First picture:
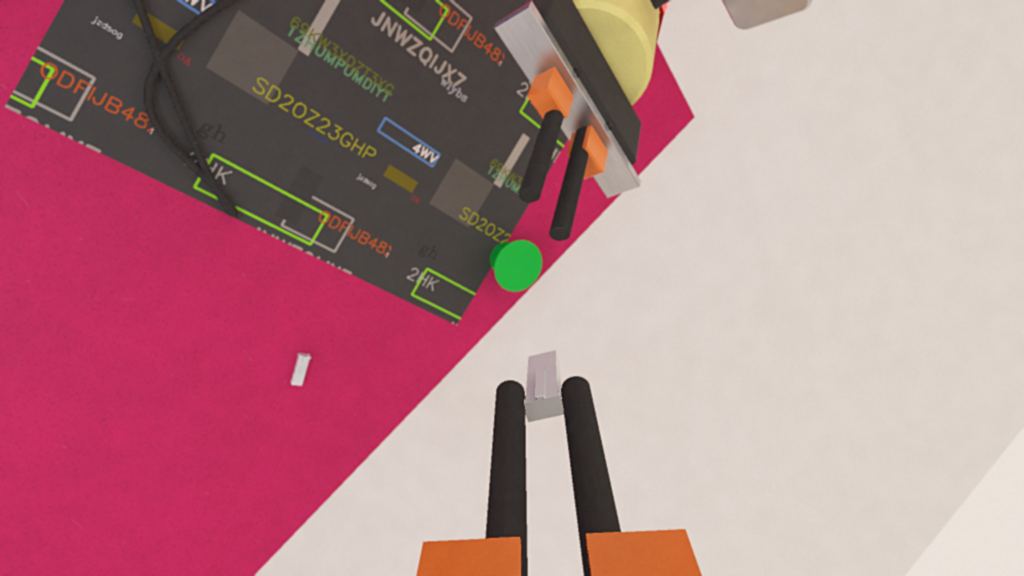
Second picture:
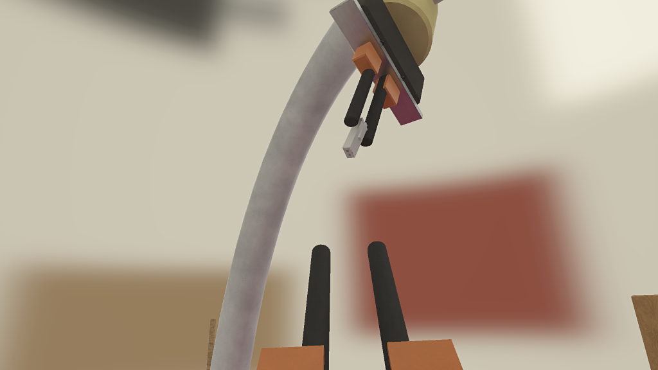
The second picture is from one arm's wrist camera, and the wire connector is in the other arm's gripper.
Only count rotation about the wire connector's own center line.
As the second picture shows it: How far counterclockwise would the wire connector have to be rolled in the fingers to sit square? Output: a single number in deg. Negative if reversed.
12
